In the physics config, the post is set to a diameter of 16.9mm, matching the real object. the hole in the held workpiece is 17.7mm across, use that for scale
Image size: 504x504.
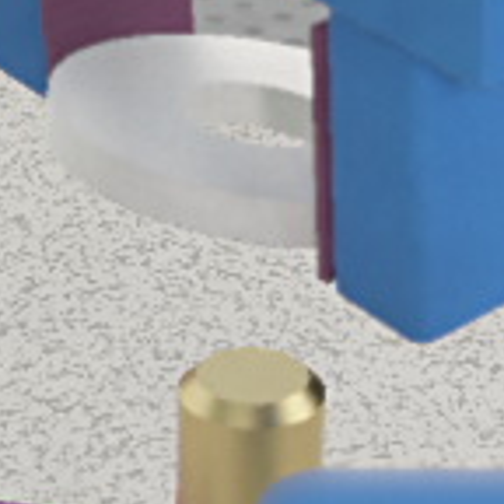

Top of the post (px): (252, 374)
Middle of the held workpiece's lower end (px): (252, 157)
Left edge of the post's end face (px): (195, 373)
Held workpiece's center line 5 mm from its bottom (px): (259, 114)
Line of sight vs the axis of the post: 60 degrees
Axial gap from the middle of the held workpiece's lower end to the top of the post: 27.2 mm
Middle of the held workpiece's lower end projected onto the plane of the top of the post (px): (245, 377)
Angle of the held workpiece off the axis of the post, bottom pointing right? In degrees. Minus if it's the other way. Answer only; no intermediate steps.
-8
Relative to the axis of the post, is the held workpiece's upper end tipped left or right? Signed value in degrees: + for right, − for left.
+8
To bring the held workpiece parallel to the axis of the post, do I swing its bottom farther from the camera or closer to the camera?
Farther
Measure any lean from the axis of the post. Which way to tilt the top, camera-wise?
Toward the camera.
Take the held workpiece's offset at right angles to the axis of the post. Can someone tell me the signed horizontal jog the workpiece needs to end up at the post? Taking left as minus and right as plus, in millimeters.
+0.7 mm
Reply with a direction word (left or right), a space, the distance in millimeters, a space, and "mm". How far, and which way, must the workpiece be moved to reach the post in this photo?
right 0.7 mm
